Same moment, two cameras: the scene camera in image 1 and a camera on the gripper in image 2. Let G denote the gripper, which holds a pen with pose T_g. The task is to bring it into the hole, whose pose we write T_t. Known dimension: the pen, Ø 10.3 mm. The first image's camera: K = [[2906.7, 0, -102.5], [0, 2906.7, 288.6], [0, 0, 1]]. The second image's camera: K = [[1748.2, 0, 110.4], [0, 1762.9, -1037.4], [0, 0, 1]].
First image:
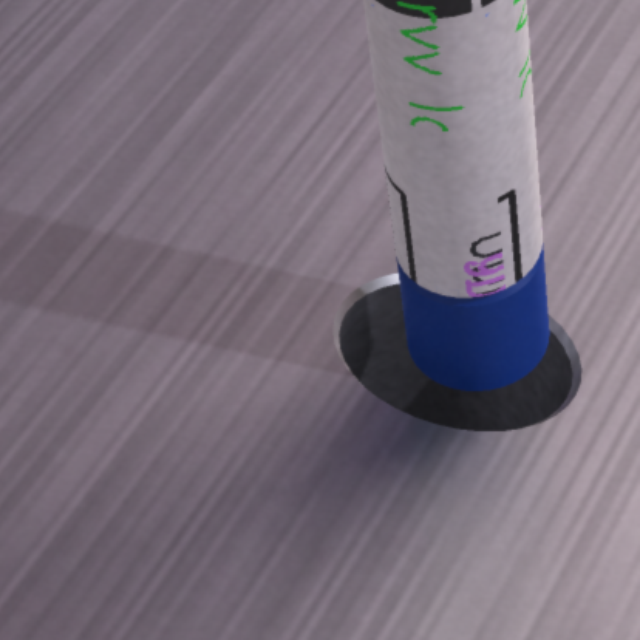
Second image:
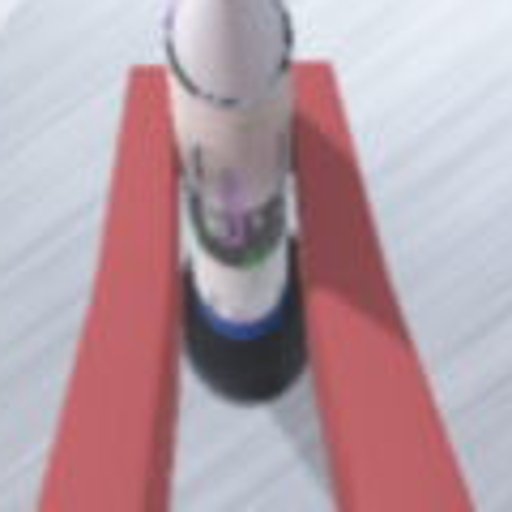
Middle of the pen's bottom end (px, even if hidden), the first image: (478, 343)
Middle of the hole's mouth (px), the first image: (457, 348)
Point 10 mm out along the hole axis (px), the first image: (486, 242)
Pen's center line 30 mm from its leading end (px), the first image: (450, 63)
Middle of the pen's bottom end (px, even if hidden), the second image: (241, 286)
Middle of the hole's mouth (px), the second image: (247, 306)
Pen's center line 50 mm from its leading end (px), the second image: (236, 182)
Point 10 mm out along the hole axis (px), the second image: (215, 288)
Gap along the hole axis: 1.6 mm
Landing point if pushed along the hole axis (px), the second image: (246, 289)
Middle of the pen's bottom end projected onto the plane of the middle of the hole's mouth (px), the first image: (473, 360)
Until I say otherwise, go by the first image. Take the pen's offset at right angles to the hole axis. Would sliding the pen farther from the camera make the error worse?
No
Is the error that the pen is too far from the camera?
No
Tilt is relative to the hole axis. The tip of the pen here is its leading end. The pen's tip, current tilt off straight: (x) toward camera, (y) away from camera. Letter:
y
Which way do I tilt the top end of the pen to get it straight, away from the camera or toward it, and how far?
Away from the camera, 17 degrees
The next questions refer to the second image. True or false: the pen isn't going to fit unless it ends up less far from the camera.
True
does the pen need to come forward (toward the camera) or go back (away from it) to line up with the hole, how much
forward, 0.8 mm
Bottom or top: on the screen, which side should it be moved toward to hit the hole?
bottom
